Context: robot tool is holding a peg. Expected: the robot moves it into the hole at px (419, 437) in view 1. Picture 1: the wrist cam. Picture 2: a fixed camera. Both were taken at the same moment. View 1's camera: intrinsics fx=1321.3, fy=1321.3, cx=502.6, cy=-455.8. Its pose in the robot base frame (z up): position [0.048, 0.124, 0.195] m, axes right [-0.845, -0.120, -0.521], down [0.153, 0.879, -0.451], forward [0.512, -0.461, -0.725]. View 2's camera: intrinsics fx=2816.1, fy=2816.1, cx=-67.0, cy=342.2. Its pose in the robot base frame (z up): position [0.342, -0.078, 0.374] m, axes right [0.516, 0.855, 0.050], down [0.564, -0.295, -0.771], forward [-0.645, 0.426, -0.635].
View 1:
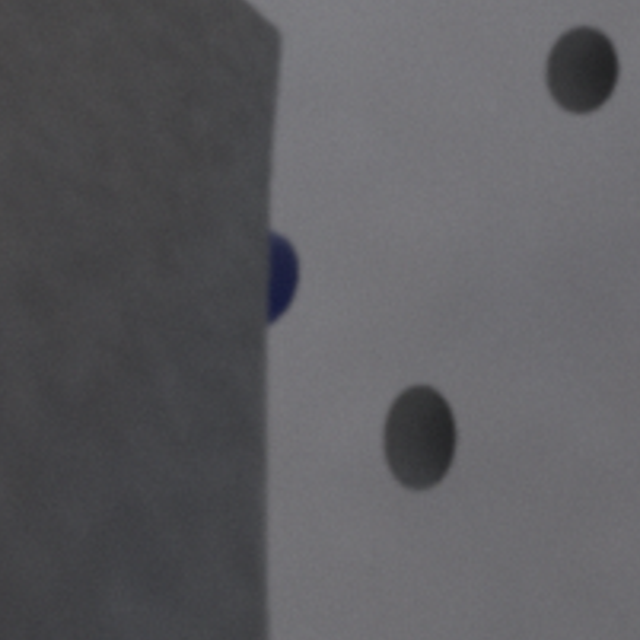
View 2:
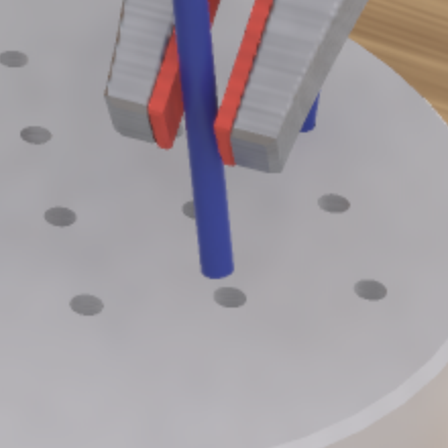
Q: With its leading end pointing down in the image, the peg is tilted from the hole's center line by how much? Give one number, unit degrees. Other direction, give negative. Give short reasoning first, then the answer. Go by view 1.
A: Leading end at (260, 279)
10 mm back along its center line: (156, 243)
If it were straight, that would be at (124, 269)
The difference has a component of 25.5 px up in the image
At about 23.84 px/mm, that's 25.5 / 23.84 = 1.1 mm
Its rear end leans asin(1.1 / 10) = 6° that way, so its leading end points down in the image
Answer: 6
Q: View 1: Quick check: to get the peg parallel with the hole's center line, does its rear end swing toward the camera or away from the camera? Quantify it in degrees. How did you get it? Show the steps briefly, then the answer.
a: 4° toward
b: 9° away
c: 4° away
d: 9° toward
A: If it were straight, the peg would be seen about 41° from end-on
It's seen about 32° from end-on
Its rear end leans 41 - 32 = 9° toward the camera, so its leading end points away from the camera
Answer: b
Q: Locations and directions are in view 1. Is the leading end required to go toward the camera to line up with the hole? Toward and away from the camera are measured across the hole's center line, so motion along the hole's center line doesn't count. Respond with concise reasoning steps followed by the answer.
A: View 1: leading end at (260, 279), hole at (419, 437)
View 2: leading end at (217, 269), hole at (229, 297)
Let g be the gap along the axis, d the offset away from view 1's camera, and s the offset downward in view 1
s ≈ -7.2 mm
In view 1 it looks 8.3 mm out along the axis: 0.57 g + 0.82 d + 0.06 s = 8.3
In view 2 it looks 3.6 mm out along the axis: 0.79 g - 0.41 d + 0.46 s = 3.6
Solving: g = 10.5 mm, d = 3.4 mm
Answer: yes
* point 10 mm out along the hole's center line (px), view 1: (305, 444)
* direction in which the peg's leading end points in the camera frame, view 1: [0.36, 0.58, 0.73]
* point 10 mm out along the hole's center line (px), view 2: (237, 242)
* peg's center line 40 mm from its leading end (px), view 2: (192, 21)
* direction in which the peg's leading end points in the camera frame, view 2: [0.14, 0.81, 0.58]
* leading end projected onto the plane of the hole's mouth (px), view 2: (209, 327)
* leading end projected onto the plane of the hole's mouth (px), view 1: (377, 288)
